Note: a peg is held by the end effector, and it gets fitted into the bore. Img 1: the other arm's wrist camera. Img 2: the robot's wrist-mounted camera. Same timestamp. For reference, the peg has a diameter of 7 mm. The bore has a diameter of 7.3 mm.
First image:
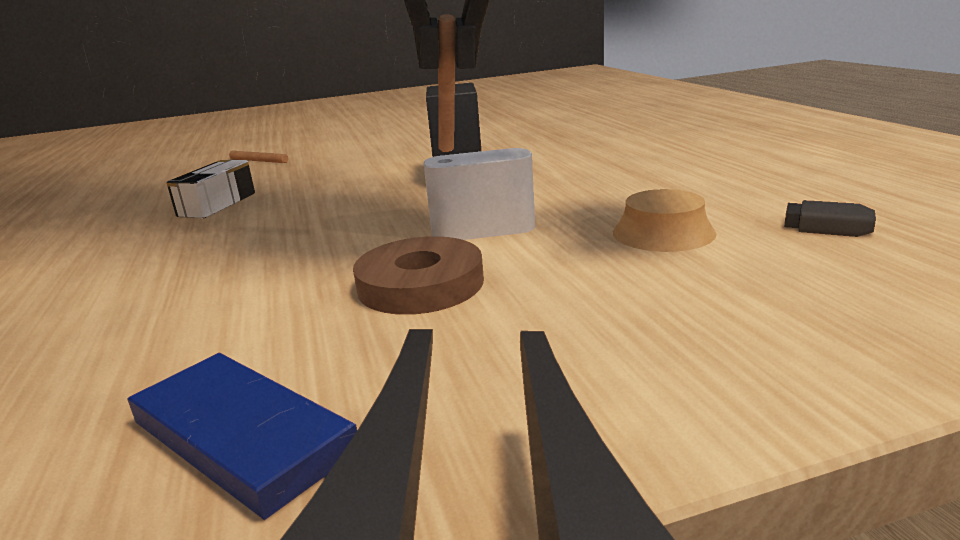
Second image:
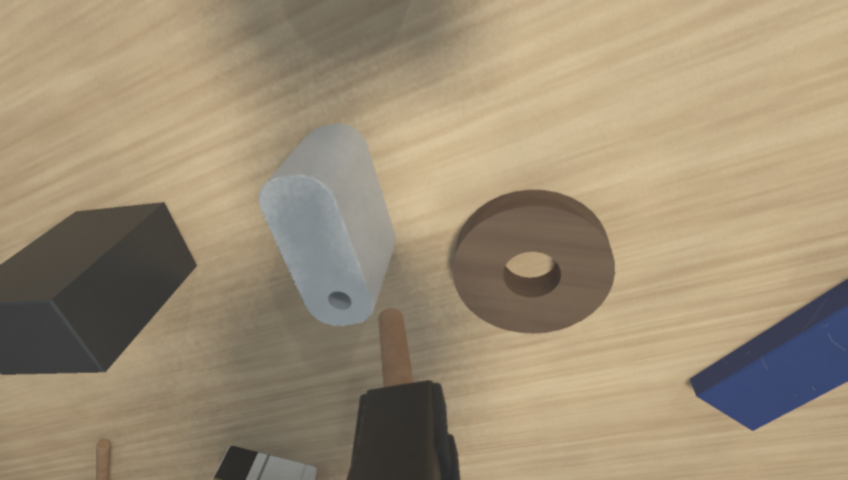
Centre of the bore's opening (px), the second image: (339, 300)
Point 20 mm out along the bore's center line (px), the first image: (440, 119)
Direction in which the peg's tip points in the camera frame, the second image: [-0.13, -0.42, 0.90]
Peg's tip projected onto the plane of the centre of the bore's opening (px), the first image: (448, 170)
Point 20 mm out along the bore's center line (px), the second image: (319, 348)
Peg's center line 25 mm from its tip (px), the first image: (446, 96)
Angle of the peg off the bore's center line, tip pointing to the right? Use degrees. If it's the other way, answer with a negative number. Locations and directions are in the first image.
-5
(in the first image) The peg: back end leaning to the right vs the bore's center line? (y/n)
Yes
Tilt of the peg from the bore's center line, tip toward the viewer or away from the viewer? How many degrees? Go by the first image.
16 degrees away
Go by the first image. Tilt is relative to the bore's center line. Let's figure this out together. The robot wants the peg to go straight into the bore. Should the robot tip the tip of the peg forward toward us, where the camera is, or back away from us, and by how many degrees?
Forward toward us, 16 degrees.
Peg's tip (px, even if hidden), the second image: (390, 317)
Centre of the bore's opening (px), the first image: (444, 161)
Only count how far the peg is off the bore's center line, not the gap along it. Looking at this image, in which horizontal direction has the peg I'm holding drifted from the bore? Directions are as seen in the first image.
To the right.
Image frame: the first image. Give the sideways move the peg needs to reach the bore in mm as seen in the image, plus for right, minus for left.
-1 mm
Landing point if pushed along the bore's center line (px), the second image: (397, 293)
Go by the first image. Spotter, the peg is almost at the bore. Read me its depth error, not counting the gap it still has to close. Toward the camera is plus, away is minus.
+18 mm
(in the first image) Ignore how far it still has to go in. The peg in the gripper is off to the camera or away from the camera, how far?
To the camera, 18 mm.
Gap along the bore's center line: 10 mm
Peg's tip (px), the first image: (446, 149)
